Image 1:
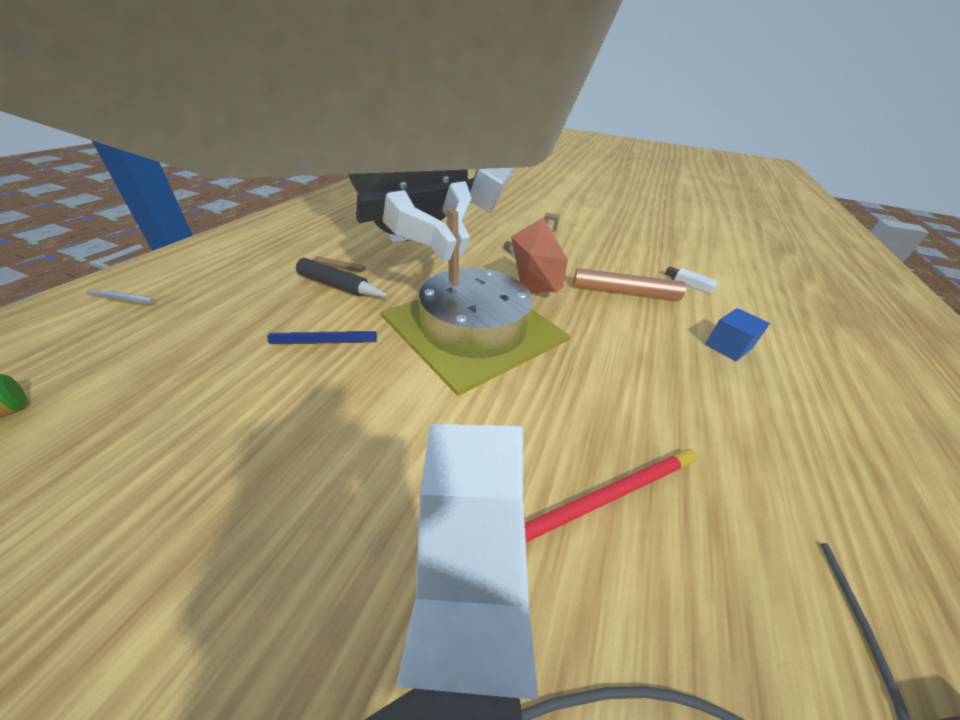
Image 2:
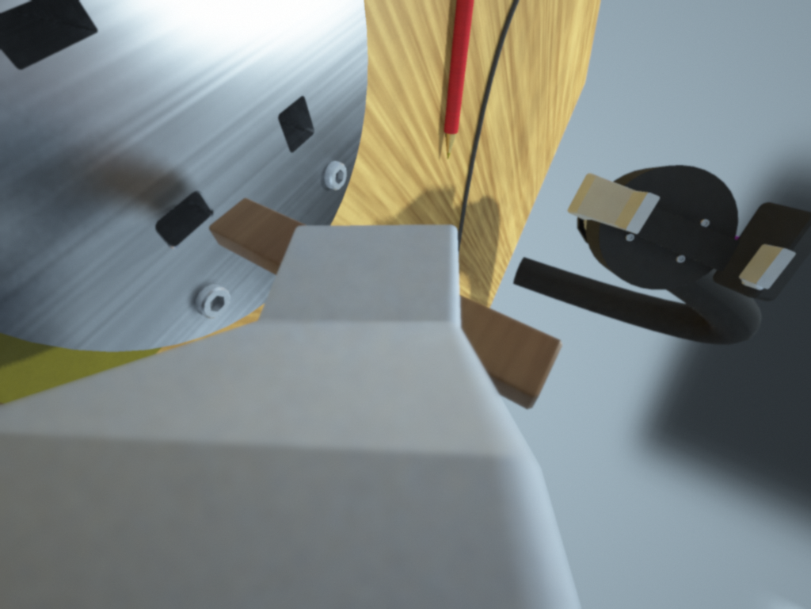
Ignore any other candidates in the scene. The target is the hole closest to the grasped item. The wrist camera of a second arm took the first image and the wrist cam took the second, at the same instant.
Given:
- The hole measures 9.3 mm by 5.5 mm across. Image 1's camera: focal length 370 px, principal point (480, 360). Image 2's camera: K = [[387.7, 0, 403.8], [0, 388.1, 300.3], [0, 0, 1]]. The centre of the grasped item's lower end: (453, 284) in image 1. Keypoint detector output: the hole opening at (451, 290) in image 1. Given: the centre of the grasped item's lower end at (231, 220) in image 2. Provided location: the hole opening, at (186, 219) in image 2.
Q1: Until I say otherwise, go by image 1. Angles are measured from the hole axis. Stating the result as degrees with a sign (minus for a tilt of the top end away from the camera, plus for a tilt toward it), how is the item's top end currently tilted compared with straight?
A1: -2.4°

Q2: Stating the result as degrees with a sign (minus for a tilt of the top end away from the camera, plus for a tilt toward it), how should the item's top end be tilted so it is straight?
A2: +2.4°

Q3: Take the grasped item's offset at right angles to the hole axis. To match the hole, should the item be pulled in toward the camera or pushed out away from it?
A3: Pushed out

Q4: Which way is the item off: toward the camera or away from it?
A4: Toward the camera, 3 mm.

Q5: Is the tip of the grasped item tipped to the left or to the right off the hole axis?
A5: right

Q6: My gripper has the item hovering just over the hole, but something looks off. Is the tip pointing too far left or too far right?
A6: Too far right.

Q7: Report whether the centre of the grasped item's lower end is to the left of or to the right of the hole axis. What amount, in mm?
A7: right, 2 mm

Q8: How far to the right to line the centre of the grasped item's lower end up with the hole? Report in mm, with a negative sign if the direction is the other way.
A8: -2

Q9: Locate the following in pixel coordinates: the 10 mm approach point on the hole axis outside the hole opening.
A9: (451, 278)

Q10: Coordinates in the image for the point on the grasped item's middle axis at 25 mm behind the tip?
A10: (453, 251)

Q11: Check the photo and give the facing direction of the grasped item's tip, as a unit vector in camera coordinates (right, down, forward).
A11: [-0.03, 0.78, 0.63]

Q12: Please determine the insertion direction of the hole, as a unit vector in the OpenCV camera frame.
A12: [-0.06, 0.75, 0.66]

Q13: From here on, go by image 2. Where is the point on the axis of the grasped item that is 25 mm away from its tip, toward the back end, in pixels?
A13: (352, 280)

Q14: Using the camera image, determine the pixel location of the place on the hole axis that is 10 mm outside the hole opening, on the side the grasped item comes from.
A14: (229, 238)

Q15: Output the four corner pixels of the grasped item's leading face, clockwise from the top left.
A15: (209, 226), (243, 199), (251, 215), (219, 242)

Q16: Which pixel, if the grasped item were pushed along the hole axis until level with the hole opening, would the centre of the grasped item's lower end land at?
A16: (201, 208)

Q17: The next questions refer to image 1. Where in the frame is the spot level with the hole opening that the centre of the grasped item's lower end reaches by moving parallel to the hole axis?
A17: (453, 292)

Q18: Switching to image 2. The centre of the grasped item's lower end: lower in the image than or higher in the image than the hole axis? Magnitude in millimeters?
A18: higher, 3 mm

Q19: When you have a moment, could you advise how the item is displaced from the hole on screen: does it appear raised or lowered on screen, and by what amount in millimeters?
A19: Raised, 3 mm
